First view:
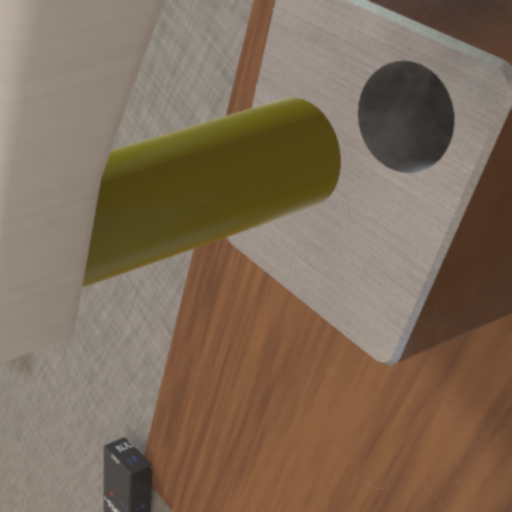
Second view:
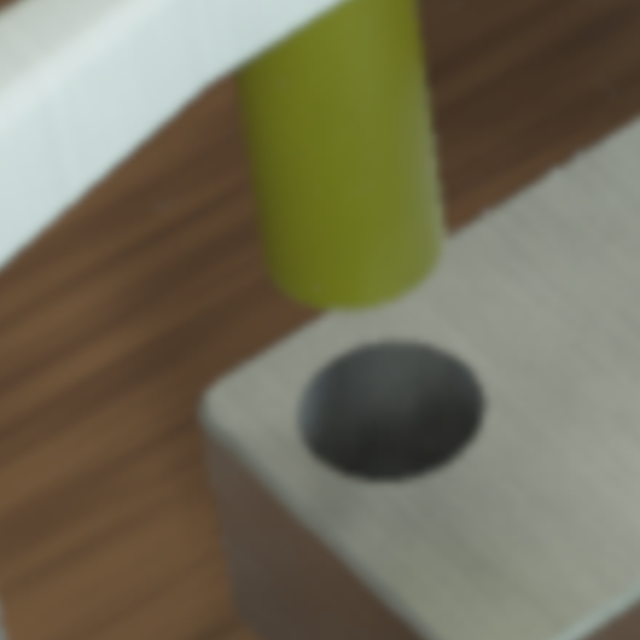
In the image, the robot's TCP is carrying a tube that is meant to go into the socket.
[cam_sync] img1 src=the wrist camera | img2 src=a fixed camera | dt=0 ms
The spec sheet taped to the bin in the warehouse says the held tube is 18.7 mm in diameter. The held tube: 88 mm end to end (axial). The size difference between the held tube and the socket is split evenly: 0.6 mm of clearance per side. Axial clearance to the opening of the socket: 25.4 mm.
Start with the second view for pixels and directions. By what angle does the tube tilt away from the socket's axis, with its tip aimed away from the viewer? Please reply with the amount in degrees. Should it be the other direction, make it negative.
0

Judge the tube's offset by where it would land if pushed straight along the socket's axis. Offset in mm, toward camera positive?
-0.7 mm
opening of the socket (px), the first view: (403, 117)
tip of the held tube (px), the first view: (296, 153)
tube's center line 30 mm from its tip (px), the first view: (145, 202)
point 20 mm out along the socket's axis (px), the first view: (314, 146)
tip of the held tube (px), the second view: (352, 243)
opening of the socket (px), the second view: (390, 410)
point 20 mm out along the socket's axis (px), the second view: (373, 282)
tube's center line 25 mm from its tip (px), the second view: (328, 69)
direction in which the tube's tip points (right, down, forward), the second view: [0.08, 0.65, 0.75]
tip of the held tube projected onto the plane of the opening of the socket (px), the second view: (376, 407)
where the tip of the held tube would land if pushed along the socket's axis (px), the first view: (411, 116)

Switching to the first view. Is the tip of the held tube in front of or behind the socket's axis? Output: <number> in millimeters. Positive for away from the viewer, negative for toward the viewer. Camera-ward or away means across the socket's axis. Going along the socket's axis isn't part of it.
-1.6

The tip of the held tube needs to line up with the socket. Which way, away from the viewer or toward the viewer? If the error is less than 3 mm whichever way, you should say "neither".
neither

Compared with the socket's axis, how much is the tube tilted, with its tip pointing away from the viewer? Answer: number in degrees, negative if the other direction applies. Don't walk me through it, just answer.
0
